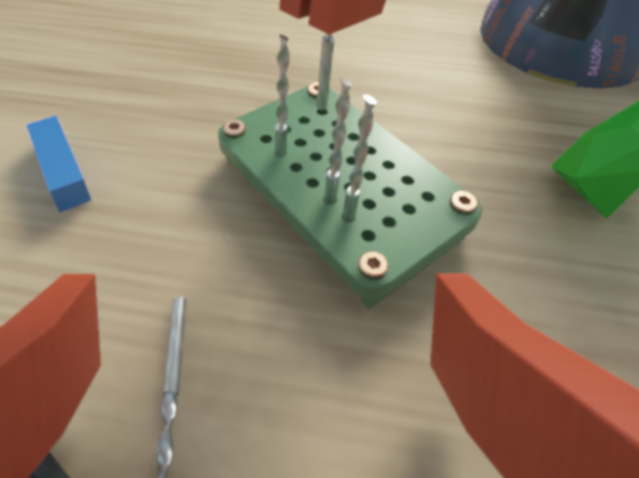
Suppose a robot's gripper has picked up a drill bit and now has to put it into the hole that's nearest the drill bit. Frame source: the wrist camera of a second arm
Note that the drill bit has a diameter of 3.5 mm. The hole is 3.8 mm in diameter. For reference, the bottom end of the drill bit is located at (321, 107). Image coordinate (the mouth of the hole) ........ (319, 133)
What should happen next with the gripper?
It's lined up and straight, so slide it straight in.
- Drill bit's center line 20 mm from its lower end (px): (327, 48)
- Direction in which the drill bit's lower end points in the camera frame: [-0.01, 0.71, 0.70]
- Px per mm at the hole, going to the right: 3.3
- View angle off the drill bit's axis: 51.2°
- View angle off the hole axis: 48.3°

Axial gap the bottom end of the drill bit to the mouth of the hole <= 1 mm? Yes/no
No
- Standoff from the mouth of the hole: 10.3 mm
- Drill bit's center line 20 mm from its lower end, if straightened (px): (327, 48)
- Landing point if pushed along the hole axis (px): (319, 133)
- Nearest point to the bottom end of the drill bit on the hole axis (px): (321, 107)
